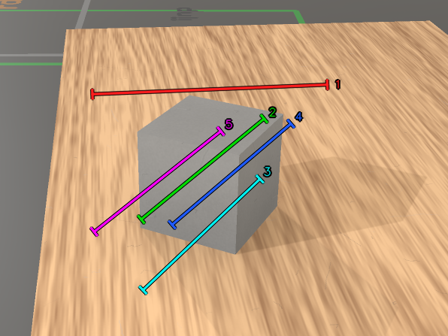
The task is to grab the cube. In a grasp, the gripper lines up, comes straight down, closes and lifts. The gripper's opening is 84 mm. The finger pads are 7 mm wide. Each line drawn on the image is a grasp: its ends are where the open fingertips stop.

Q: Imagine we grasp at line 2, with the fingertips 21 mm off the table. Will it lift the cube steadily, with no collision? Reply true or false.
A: true
